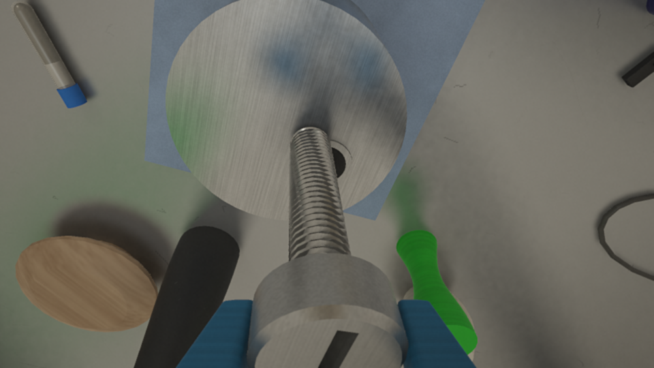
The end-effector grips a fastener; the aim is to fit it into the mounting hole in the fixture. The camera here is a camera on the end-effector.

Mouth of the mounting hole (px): (325, 164)
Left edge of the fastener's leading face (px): (291, 144)
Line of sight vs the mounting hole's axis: 30 degrees
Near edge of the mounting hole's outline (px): (326, 146)

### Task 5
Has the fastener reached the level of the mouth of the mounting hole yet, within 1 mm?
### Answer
Yes
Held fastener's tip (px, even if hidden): (310, 144)
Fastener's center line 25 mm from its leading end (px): (313, 178)

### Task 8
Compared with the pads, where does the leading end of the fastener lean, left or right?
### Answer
Left
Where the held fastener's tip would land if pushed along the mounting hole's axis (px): (310, 143)
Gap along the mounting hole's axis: 0.7 mm

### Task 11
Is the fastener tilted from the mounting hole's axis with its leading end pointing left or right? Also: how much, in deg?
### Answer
4 degrees left
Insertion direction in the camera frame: [0.00, -0.55, 0.84]
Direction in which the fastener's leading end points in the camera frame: [-0.08, -0.55, 0.83]

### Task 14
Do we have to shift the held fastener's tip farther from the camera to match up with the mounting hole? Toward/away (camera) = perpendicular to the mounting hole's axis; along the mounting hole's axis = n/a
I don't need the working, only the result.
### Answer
Yes

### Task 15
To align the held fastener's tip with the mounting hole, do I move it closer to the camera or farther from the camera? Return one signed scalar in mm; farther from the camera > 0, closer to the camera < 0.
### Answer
8.9
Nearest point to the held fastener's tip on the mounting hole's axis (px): (325, 165)
